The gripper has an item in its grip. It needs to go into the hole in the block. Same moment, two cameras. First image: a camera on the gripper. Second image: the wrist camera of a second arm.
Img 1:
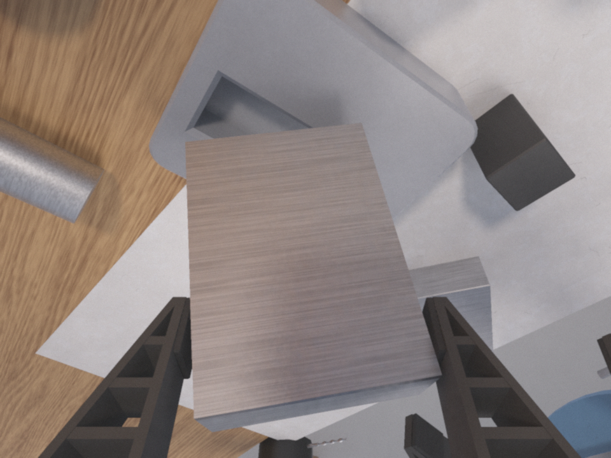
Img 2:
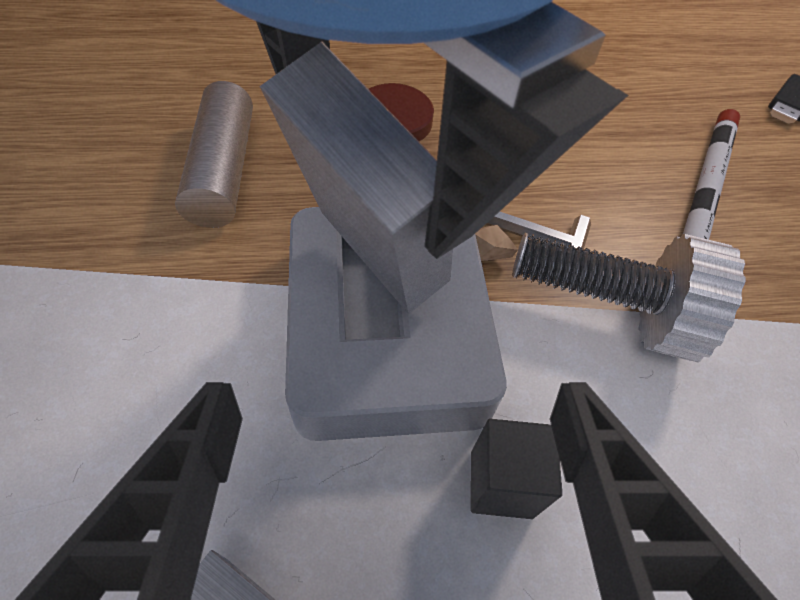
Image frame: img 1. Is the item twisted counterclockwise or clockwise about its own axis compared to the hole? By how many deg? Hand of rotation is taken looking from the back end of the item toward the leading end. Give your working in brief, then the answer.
Across its leading end, its midline runs from (193, 162) to (356, 144)
Matched to the hole, that would run from (199, 127) to (339, 173)
So it's rolled about 34° counterclockwise
So: 34 degrees counterclockwise
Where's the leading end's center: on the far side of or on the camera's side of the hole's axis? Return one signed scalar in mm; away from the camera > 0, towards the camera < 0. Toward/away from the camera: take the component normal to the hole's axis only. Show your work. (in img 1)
Img 1: leading end at (276, 153), hole at (278, 146)
Img 2: leading end at (384, 246), hole at (370, 274)
Let g be the gap along the axis, d the offset away from img 1's camera, and s the offset to the right in img 1
s ≈ -0.3 mm
In img 1 it looks 2.1 mm out along the axis: 0.53 g + 0.85 d = 2.1
In img 2 it looks 10.8 mm out along the axis: 0.59 g - 0.4 d - 0.7 s = 10.8
Solving: g = 13.8 mm, d = -6.1 mm
So: -6.1
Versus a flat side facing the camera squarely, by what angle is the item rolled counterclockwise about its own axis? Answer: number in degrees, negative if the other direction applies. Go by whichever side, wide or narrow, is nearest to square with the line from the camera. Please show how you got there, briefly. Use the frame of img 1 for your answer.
Across its leading end, its midline runs from (193, 162) to (356, 144)
Square to the camera, that would run from (195, 166) to (356, 140)
So it's rolled about 4° clockwise
So: -4
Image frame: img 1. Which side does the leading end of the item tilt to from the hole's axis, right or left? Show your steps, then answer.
Leading end at (276, 153)
50 mm back along its center line: (301, 298)
If it were straight, that would be at (264, 270)
The difference has a component of 41.6 px right
At about 4.06 px/mm, that's 41.6 / 4.06 = 10.2 mm
Its back end leans asin(10.2 / 50) = 12° that way, so its leading end points left
So: Left
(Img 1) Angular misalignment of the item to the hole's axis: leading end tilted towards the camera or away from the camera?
Towards
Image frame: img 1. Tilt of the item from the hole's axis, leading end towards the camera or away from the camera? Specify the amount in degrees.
15 degrees towards
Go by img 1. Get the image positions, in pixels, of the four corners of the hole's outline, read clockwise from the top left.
(220, 78), (359, 161), (324, 201), (192, 130)
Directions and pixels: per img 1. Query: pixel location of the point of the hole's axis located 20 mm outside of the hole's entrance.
(274, 180)
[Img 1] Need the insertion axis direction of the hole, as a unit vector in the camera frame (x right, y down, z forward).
[0.00, -0.68, 0.74]
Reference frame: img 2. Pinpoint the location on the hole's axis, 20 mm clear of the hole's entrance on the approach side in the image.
(370, 242)
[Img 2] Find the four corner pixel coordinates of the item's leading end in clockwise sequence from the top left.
(323, 213), (361, 184), (448, 280), (408, 312)
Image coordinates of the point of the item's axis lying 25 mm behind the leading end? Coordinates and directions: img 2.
(377, 219)
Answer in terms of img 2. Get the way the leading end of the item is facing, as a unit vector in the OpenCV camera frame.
[0.07, 0.26, 0.96]
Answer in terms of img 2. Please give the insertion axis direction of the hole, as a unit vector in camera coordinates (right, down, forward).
[-0.04, 0.55, 0.84]
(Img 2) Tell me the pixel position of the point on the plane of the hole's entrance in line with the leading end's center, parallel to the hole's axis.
(383, 267)
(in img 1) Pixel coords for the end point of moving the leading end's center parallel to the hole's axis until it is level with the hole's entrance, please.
(278, 131)
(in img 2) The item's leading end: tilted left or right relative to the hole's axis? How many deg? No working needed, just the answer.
6 degrees right
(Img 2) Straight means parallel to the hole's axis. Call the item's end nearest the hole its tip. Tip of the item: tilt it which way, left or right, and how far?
6° to the left
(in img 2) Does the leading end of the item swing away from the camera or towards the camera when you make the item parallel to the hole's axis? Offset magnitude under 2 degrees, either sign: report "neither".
Towards
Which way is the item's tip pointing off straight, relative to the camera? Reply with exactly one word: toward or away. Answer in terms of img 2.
away
